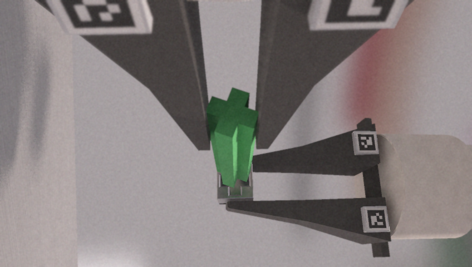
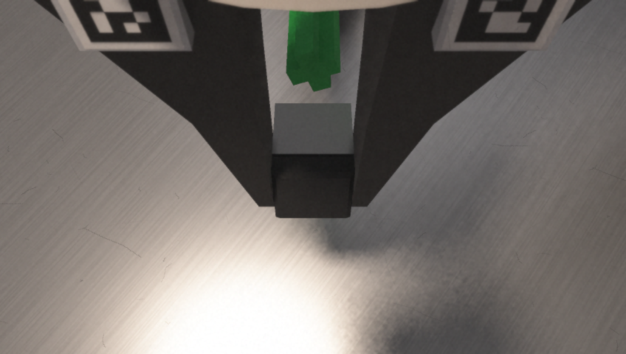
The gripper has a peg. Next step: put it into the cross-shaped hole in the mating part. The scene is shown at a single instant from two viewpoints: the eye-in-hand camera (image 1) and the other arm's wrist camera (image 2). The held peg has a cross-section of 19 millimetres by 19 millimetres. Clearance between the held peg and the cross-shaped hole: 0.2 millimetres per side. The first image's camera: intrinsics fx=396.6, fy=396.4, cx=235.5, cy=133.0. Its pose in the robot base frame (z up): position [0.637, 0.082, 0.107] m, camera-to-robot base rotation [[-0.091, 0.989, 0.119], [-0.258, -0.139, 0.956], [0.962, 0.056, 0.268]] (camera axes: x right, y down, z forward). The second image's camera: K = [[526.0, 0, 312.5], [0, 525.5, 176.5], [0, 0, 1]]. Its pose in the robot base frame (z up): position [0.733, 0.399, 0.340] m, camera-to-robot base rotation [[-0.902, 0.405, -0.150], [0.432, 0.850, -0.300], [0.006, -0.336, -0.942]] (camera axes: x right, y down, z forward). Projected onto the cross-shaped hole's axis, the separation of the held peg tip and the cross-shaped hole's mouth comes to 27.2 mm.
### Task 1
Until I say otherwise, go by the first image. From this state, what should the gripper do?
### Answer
Turn the peg 21° counterclockwise, as seen from its back end. Then guide it straight in.

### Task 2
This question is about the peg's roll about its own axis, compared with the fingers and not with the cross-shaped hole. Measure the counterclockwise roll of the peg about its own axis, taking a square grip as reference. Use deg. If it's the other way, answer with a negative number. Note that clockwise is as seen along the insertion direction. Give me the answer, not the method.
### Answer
-21
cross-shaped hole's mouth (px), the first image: x=234, y=180
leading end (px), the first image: x=233, y=171
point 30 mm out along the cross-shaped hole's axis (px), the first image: x=233, y=170
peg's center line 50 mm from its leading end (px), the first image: x=233, y=148
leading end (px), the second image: x=313, y=72
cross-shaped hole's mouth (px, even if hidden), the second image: x=312, y=127
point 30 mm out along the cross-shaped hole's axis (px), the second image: x=312, y=67
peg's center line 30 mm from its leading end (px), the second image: x=313, y=20
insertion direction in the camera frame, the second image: [0.00, 0.80, -0.60]
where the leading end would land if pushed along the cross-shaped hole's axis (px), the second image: x=313, y=127
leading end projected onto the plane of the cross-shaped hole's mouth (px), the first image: x=234, y=180
